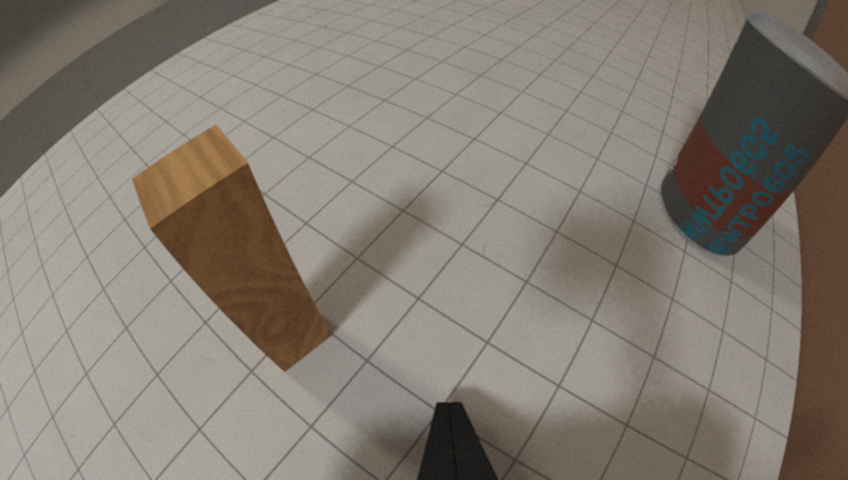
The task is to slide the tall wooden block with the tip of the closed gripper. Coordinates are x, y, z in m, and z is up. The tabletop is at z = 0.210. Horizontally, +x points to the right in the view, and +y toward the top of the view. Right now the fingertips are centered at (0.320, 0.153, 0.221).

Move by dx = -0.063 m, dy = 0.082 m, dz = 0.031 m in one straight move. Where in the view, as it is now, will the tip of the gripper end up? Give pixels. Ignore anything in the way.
(289, 173)

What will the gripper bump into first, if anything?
The tall wooden block

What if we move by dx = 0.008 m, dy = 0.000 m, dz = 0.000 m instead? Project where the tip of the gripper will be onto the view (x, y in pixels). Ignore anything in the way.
(472, 407)

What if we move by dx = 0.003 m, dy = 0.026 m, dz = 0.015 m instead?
(459, 324)

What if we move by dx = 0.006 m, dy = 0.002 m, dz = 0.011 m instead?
(469, 396)
